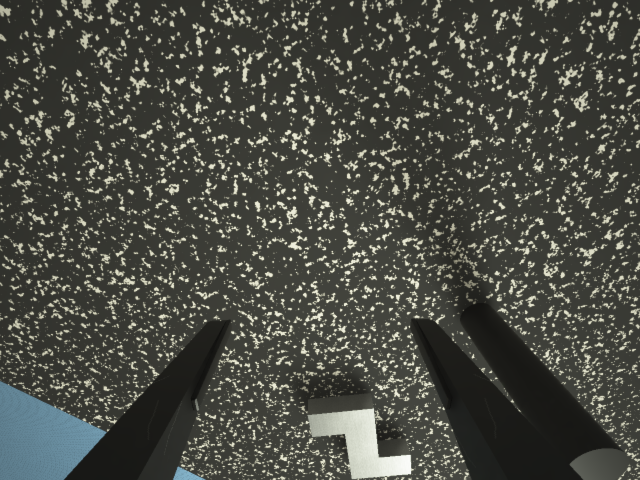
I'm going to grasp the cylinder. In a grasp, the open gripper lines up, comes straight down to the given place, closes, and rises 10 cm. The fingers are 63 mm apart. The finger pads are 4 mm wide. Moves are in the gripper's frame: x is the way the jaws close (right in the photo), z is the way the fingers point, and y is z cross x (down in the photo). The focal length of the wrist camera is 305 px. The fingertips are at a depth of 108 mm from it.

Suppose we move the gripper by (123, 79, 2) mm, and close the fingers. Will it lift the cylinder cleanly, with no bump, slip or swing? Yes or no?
Yes

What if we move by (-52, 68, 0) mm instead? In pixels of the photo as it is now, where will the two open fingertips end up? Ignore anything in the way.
(130, 454) and (274, 453)

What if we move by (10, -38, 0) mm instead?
(250, 222) and (455, 221)
